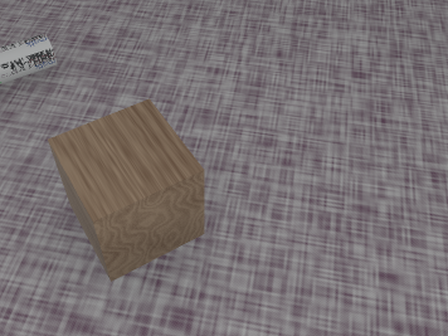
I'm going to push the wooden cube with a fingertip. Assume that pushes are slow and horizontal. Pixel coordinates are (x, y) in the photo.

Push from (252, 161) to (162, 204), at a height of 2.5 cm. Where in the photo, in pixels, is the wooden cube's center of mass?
(130, 189)

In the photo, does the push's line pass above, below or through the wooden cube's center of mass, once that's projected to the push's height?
Below it

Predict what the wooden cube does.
It slides, and turns clockwise by about 25° (seen from above).
